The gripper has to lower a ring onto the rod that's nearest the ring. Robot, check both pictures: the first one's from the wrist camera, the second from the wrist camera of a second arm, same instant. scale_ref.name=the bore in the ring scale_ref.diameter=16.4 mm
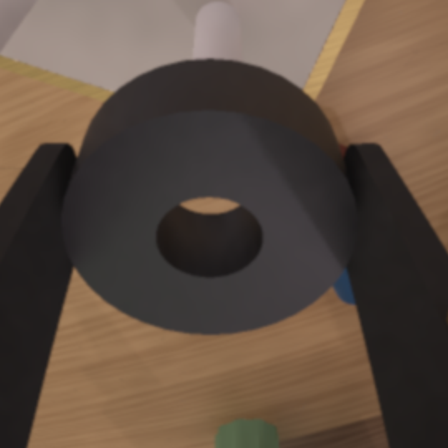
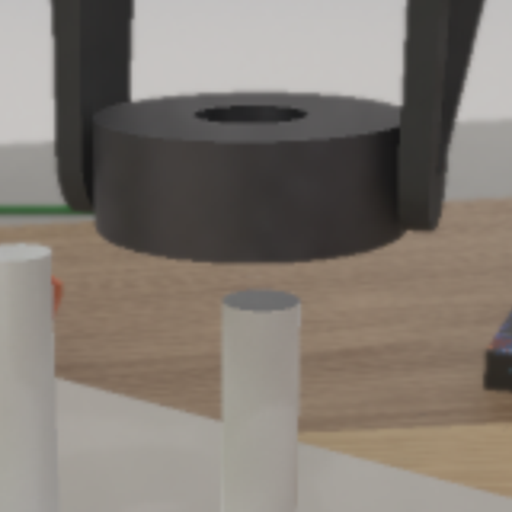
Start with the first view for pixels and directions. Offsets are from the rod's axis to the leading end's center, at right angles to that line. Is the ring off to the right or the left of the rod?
It's off to the left.

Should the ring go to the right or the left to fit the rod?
It should go to the right.

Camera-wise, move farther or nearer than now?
Nearer

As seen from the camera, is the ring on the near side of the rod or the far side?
far
